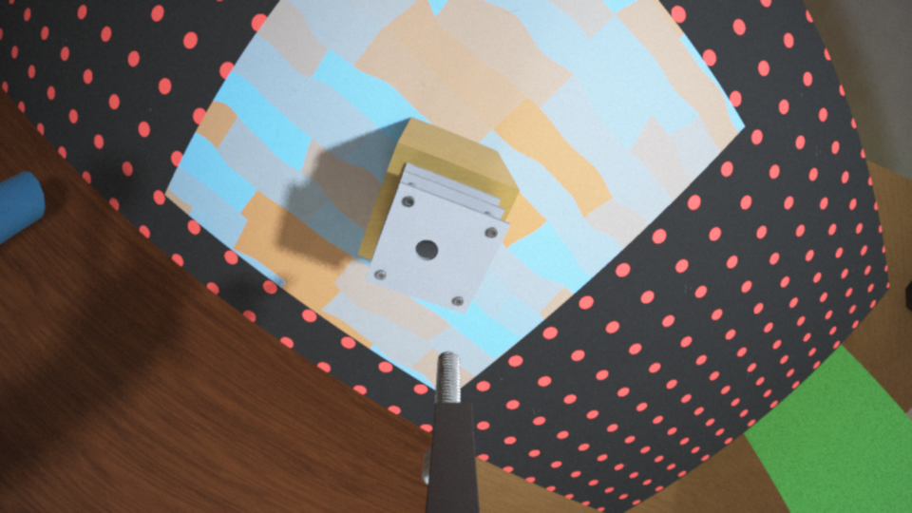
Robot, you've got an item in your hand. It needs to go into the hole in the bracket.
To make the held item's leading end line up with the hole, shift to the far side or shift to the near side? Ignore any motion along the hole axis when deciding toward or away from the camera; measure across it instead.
near side

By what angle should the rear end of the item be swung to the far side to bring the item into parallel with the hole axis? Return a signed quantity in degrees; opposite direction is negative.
0

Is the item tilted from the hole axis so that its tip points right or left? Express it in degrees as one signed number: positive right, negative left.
2

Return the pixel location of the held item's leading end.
[448, 359]

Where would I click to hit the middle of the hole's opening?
[426, 250]

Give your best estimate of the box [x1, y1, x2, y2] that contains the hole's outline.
[415, 239, 438, 260]

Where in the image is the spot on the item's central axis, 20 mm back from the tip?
[447, 400]

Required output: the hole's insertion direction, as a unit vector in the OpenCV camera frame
[-0.03, -0.44, 0.90]

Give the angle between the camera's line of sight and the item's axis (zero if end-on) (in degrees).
41 degrees

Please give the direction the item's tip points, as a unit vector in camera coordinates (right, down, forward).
[0.00, -0.44, 0.90]

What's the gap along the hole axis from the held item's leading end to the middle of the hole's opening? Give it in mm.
37.7 mm

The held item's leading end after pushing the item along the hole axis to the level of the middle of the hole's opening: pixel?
[447, 300]
